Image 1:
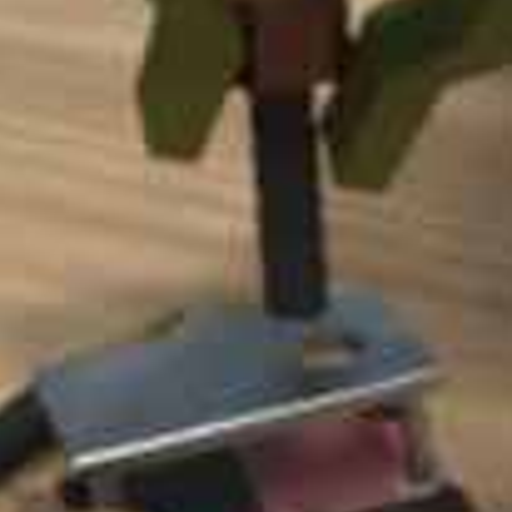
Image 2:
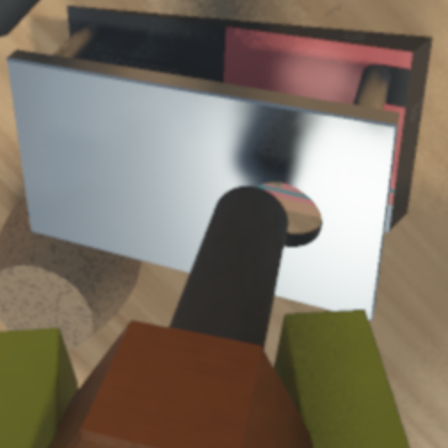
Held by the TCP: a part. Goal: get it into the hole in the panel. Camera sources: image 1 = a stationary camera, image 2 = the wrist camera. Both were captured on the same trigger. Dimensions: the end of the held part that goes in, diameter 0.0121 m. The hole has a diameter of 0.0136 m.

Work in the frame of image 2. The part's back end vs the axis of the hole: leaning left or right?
right
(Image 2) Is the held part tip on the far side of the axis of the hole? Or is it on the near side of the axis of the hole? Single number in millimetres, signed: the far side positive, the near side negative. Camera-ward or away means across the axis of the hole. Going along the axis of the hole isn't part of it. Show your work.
Image 2: tip at (251, 215), hole at (282, 216)
Image 1: tip at (297, 314), hole at (328, 349)
Let g be the gap along the axis, d the offset away from image 2's camera, and s the offset to the right in image 2
s ≈ -4.7 mm
In image 2 it looks 1.8 mm out along the axis: 0.66 g + 0.75 d + 0.02 s = 1.8
In image 1 it looks 7.0 mm out along the axis: 0.9 g - 0.44 d - 0.02 s = 7.0
Solving: g = 6.2 mm, d = -3.0 mm
So: -3.0
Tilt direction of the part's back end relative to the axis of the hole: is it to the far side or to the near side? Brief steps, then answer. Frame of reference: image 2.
If it were straight, the part would be seen about 42° from end-on
It's seen about 32° from end-on
Its back end leans 42 - 32 = 10° to the near side, so its tip points to the far side
So: near side
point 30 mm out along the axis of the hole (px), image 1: (305, 199)
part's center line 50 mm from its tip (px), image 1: (276, 43)
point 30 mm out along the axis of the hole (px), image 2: (232, 354)
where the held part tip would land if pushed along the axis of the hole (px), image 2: (261, 191)
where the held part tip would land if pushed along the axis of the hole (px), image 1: (302, 345)
